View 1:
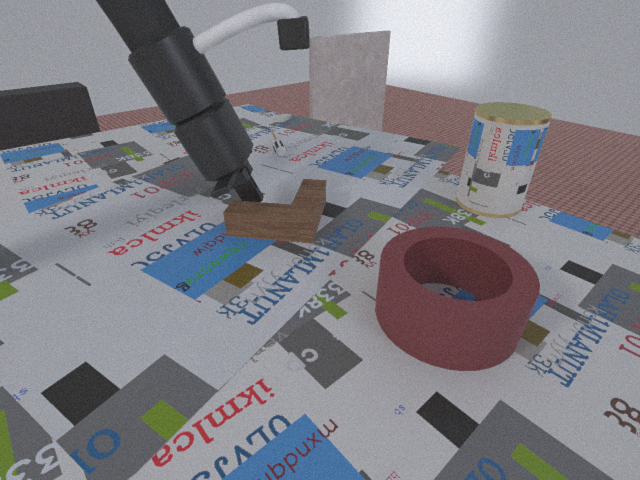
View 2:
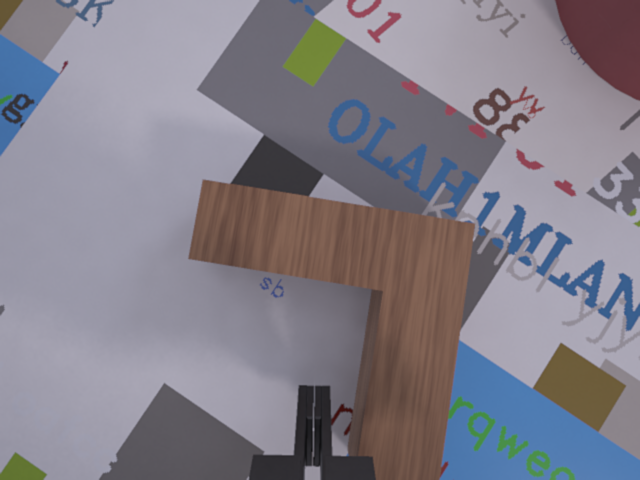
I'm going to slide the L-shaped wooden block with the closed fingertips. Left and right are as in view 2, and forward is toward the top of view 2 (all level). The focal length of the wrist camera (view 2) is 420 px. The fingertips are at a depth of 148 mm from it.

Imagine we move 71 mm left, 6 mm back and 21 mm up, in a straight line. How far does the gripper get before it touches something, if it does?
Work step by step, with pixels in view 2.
Path of the gripper's tip: (313, 408) to (75, 453)
Height above the table: 19 mm to 40 mm
Nothing is in the way.
Answer: All the way

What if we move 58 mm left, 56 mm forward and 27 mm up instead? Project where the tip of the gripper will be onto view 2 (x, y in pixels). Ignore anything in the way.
(115, 244)
